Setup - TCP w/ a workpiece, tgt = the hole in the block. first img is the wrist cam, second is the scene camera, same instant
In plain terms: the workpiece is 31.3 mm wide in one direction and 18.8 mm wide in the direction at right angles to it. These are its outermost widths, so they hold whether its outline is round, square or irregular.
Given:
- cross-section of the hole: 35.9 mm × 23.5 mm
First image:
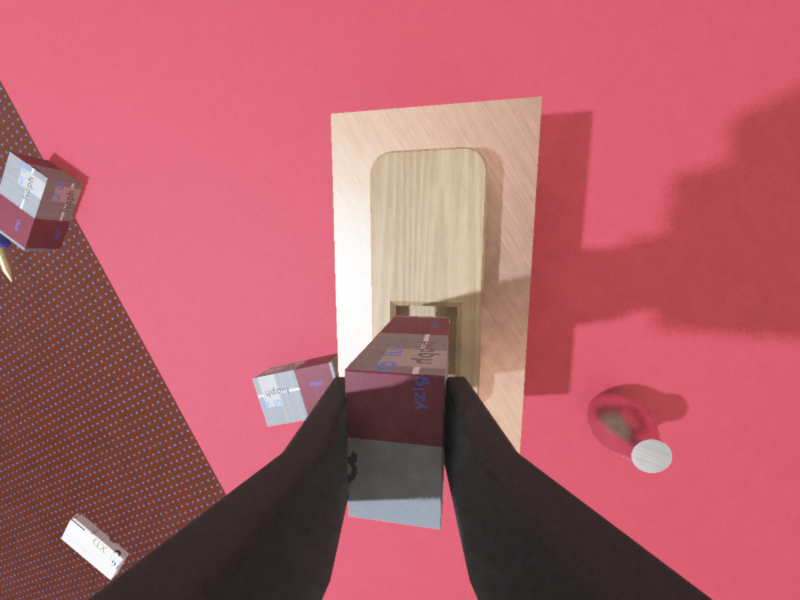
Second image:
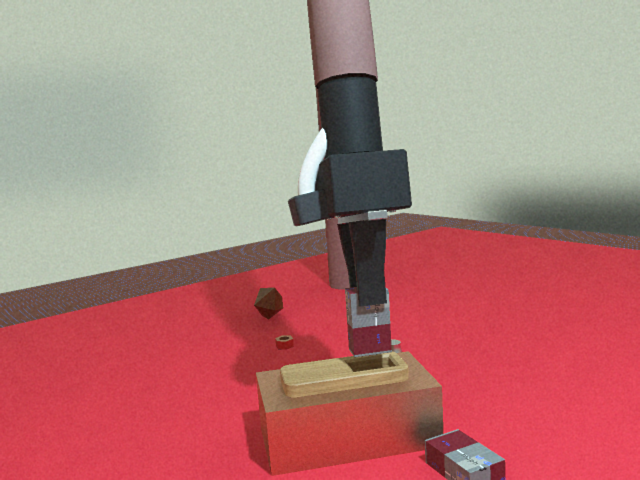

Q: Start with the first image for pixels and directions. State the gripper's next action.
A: It's lined up and straight, so guide it straight in.
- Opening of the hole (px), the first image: x=425, y=352
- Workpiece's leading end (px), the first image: x=421, y=359
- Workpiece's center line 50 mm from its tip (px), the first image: x=396, y=442
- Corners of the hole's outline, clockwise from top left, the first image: x=395, y=306, x=457, y=307, x=454, y=398, x=395, y=394
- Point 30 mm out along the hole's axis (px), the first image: x=414, y=384
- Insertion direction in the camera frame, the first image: [0.18, -0.15, 0.97]
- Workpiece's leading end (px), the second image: x=370, y=351
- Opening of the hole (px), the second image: x=371, y=362
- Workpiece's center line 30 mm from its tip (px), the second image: x=368, y=315
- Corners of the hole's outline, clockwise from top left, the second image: x=347, y=360, x=388, y=354, x=397, y=364, x=354, y=371
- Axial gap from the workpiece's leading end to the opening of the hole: 10.3 mm
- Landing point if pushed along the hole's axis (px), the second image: x=370, y=362
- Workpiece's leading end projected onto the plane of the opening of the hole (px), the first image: x=424, y=350
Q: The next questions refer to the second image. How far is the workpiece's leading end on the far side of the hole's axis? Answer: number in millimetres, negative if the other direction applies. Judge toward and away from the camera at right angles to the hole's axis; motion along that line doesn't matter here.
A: -0.4
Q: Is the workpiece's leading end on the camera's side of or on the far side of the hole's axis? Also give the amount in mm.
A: Camera's side, 0.4 mm
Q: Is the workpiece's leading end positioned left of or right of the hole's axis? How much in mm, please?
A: Left, 0.8 mm
